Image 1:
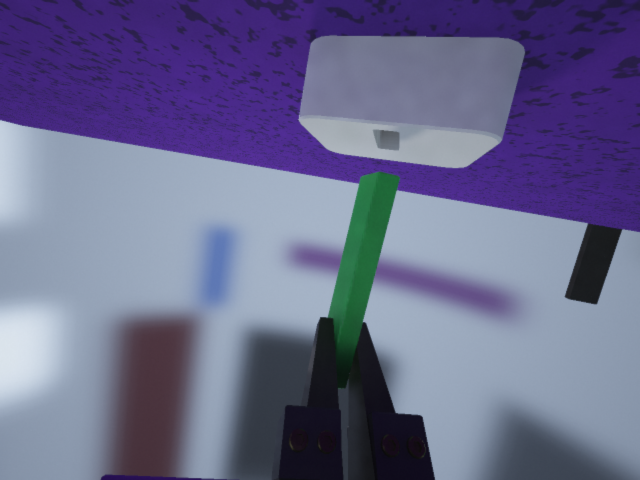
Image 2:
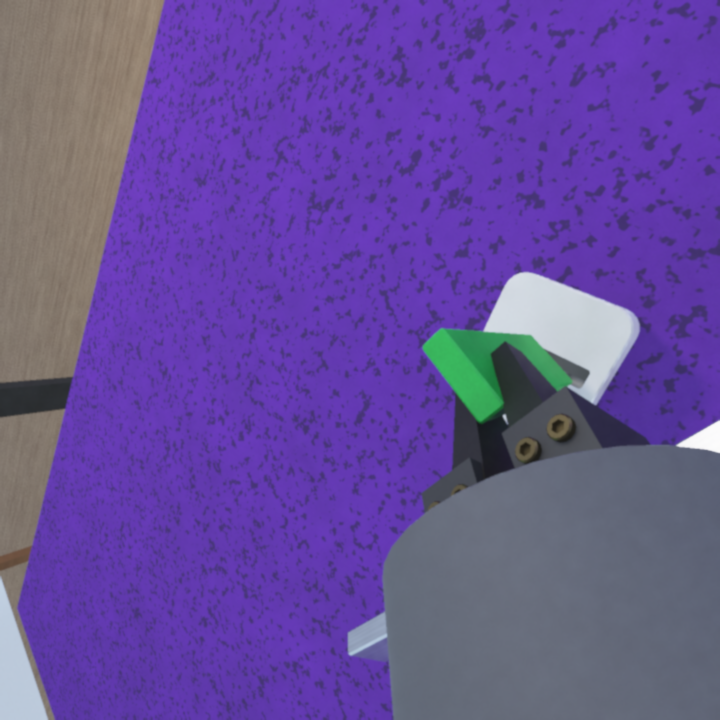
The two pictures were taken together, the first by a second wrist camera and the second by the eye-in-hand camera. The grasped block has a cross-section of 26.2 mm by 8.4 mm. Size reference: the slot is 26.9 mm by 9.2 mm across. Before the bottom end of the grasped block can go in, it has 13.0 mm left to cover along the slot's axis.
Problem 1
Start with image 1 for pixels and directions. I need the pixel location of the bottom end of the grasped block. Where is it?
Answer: (378, 175)
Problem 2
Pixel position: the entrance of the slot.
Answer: (387, 141)
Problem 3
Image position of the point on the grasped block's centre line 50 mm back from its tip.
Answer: (349, 293)
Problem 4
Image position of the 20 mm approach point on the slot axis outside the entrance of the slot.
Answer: (376, 193)
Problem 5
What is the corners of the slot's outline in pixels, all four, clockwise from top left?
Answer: (372, 129), (399, 131), (399, 150), (377, 148)
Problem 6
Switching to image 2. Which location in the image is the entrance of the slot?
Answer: (555, 365)
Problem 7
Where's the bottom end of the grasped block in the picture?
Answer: (543, 363)
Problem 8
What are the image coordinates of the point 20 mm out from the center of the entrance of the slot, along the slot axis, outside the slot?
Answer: (543, 369)
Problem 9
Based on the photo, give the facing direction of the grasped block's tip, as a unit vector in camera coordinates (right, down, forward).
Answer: [0.59, -0.03, 0.81]
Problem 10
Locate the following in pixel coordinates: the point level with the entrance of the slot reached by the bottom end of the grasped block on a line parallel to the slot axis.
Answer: (551, 361)
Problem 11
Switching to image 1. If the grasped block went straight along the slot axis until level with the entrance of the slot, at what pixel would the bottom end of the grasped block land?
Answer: (385, 142)
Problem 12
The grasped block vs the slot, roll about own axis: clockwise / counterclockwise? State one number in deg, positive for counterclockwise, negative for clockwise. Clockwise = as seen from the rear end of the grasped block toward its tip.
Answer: -22
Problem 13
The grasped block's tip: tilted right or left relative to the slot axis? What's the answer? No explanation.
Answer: right
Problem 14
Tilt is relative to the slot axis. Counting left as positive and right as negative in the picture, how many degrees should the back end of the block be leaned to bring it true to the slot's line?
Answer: -2°
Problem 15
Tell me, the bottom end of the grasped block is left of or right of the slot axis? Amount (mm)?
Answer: left, 0.6 mm
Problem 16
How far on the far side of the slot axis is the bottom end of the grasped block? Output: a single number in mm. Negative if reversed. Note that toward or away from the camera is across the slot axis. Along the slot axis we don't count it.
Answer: 2.5
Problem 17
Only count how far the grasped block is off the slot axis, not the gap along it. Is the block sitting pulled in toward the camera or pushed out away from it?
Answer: Pushed out away from the camera, 2.5 mm.
